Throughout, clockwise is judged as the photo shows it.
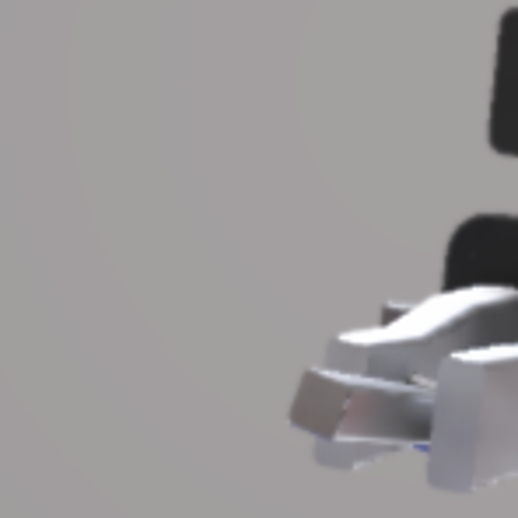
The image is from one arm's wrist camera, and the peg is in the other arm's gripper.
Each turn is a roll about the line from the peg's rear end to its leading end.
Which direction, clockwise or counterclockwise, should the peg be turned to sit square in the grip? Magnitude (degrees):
Counterclockwise, 10°
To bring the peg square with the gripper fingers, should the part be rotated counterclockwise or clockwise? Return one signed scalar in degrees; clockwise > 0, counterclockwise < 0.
-10
